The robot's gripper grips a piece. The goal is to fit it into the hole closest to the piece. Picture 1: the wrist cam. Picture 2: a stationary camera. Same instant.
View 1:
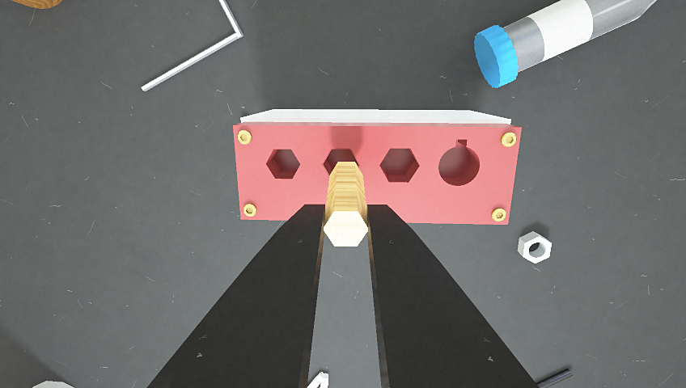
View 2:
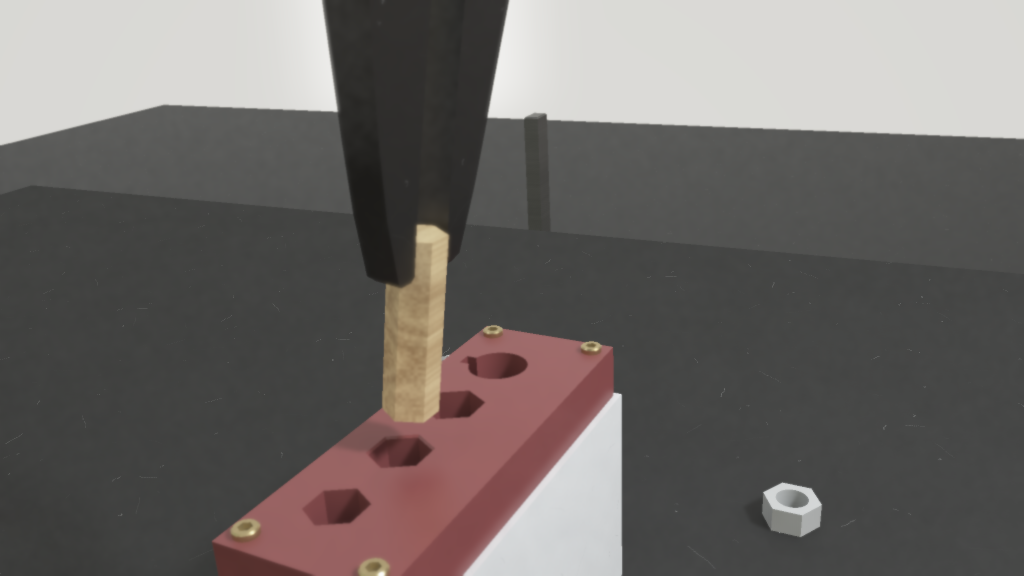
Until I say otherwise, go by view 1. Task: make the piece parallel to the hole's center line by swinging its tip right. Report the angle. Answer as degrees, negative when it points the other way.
2

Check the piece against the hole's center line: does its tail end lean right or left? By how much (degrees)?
right, 2°

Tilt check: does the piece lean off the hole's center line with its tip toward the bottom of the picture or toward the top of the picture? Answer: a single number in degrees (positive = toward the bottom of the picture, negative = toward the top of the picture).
-7

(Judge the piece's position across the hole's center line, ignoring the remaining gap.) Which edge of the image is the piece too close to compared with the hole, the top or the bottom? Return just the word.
bottom

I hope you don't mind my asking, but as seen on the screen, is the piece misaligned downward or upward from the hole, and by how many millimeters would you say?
Downward, 2.4 mm
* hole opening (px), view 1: x=340, y=164
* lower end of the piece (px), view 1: x=346, y=175
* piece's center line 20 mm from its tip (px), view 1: x=346, y=192
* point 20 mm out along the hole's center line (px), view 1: x=338, y=174
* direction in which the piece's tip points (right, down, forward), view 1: [0.01, -0.40, 0.92]
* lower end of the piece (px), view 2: x=410, y=409
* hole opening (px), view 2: x=400, y=450
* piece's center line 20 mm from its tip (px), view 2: x=413, y=341
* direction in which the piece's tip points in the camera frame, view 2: [-0.08, 0.92, 0.38]
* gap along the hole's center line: 11.5 mm
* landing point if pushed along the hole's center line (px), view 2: x=414, y=446
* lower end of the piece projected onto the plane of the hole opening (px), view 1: x=347, y=169

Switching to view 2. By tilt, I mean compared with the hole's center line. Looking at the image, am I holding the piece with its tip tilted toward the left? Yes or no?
Yes

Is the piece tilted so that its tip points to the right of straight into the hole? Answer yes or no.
no

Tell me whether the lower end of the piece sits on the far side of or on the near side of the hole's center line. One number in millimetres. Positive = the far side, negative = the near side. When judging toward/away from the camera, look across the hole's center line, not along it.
1.1

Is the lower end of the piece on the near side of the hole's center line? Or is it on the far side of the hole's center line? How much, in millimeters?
far side, 1.1 mm
